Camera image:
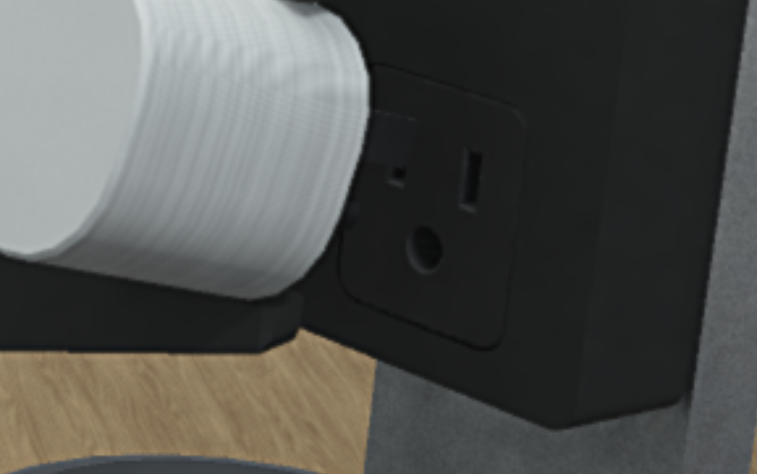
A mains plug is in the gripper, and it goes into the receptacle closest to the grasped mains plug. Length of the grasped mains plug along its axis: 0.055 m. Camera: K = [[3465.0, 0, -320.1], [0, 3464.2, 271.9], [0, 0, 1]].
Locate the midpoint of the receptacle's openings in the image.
[429, 205]
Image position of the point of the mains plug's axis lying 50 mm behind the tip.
[72, 106]
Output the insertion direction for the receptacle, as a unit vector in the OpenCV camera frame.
[0.83, -0.12, 0.54]
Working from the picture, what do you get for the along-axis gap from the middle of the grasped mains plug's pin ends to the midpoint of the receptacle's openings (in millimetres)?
10.5 mm
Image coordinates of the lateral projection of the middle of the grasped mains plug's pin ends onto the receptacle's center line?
[370, 215]
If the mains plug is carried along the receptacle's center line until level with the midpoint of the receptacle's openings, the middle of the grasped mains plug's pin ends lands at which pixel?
[421, 160]
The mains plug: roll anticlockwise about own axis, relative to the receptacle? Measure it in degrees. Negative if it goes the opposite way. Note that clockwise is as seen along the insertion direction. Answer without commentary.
-1
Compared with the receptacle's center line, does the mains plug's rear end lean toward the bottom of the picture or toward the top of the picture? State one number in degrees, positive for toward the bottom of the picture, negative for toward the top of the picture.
-14
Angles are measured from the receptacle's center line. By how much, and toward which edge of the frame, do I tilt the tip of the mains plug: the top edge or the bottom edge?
14° toward the top edge
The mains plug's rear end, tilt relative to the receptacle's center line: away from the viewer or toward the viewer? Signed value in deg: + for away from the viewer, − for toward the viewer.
-4
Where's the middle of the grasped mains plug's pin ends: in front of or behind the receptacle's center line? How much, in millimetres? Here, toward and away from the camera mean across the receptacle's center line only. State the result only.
Behind, 0.1 mm
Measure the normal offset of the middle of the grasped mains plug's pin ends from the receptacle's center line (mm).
6.0 mm
